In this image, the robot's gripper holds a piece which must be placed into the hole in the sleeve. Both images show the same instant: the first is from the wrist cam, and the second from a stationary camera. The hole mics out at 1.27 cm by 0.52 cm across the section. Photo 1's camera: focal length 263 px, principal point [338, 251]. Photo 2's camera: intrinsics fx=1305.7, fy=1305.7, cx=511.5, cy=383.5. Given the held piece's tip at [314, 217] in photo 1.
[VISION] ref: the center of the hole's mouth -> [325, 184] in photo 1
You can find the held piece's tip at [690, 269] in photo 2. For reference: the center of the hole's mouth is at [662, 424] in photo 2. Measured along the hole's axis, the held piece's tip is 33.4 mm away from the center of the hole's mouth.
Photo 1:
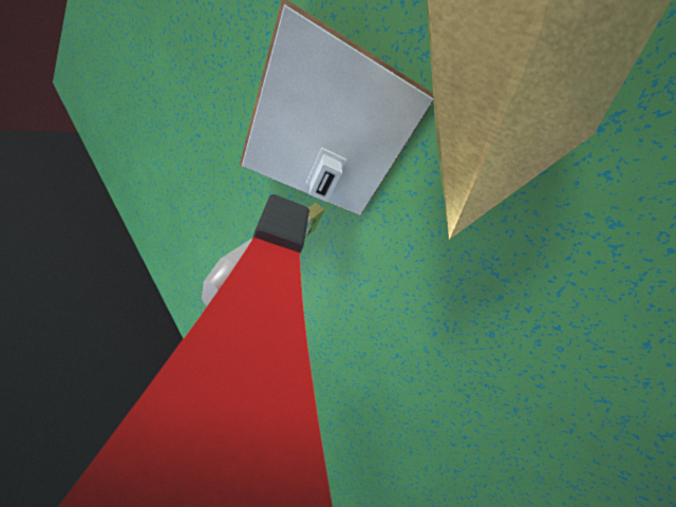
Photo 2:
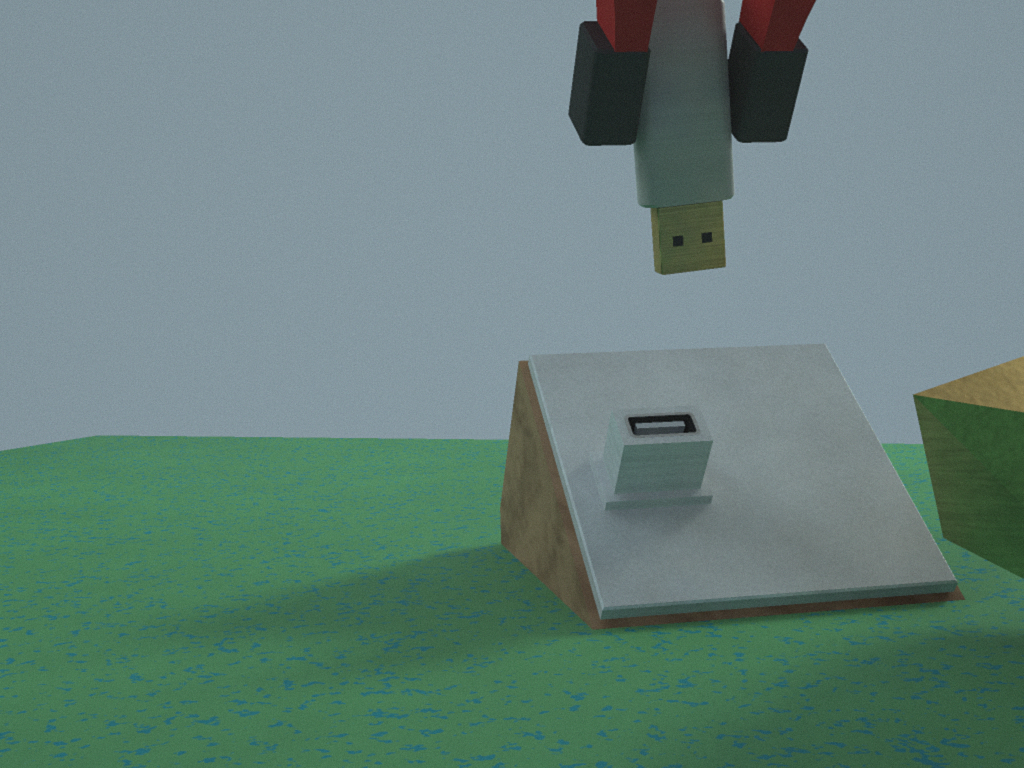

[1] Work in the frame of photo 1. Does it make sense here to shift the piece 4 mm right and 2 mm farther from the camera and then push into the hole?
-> Not yet. Tilt the piece's rear end 28.5° right and 5.5° farther from the camera, pivoting on its tip. Then make that move, and slide it straight in.

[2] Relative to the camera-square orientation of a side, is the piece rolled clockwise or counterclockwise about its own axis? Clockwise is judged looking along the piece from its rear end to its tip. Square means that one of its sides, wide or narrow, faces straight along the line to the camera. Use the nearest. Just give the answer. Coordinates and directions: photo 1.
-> counterclockwise
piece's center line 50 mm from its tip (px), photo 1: [213, 293]
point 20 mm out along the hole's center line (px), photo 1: [324, 204]
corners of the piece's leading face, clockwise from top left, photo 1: [315, 202], [325, 209], [314, 231], [305, 224]
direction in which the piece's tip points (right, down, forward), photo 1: [0.44, -0.48, 0.76]
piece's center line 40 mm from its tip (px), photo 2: [676, 37]
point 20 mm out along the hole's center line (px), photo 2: [680, 343]
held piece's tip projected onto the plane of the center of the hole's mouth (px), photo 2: [658, 409]
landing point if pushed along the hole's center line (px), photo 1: [317, 179]
